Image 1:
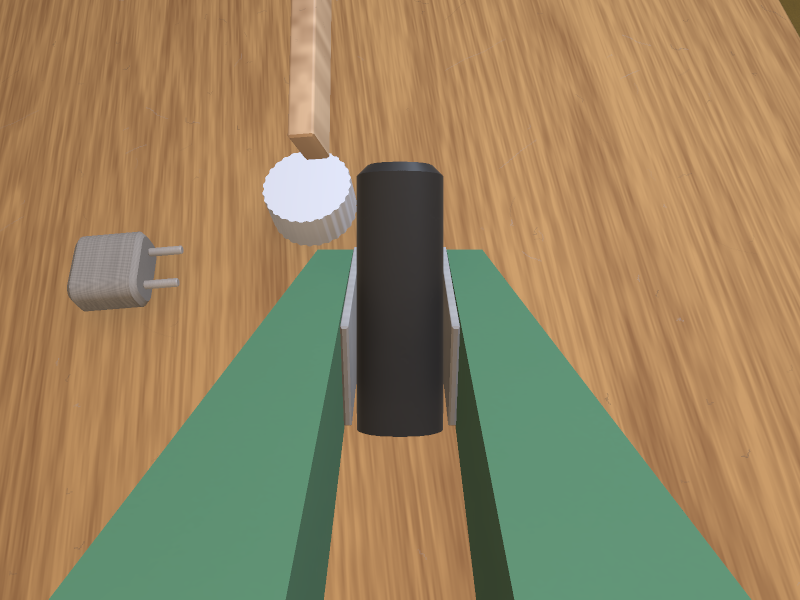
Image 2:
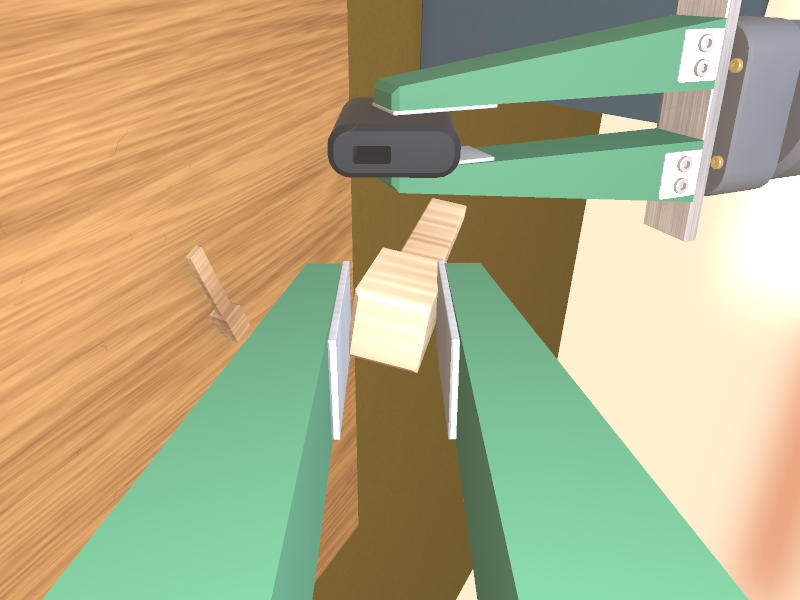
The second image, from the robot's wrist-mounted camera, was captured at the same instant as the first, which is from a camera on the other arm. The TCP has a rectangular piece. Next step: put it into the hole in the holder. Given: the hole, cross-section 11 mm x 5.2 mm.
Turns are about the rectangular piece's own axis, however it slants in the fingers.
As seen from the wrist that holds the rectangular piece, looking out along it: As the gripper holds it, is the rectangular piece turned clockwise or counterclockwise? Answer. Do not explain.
Clockwise
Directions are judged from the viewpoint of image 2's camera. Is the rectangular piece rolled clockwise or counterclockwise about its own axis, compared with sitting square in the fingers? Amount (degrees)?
9° clockwise
